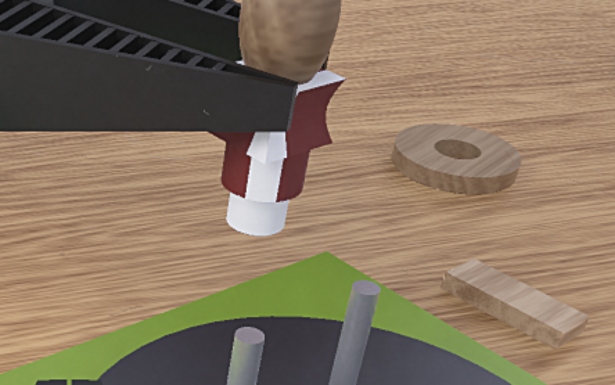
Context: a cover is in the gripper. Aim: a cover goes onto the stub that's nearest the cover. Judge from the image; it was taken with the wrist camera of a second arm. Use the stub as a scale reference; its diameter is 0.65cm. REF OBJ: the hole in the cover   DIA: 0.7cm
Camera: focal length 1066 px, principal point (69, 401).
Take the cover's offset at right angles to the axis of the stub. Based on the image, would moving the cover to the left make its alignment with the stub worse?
Yes
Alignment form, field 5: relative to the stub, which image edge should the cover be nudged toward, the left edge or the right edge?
Right edge
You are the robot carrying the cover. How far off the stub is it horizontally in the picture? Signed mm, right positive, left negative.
-2.9 mm
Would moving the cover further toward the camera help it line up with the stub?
Yes
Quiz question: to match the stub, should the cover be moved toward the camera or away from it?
Toward it
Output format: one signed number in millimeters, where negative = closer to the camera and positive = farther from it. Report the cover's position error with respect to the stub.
6.9
